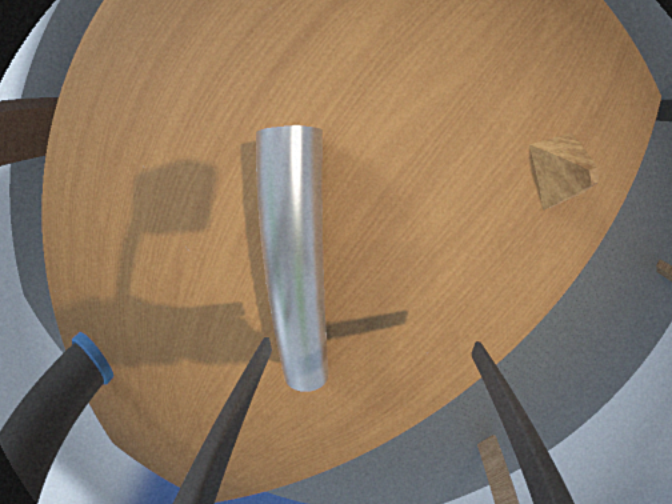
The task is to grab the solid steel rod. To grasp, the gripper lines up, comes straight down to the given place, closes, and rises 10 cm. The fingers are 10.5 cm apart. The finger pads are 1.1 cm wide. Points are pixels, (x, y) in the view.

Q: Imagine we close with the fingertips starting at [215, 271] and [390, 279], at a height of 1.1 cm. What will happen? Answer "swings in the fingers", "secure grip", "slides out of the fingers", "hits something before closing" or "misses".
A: secure grip
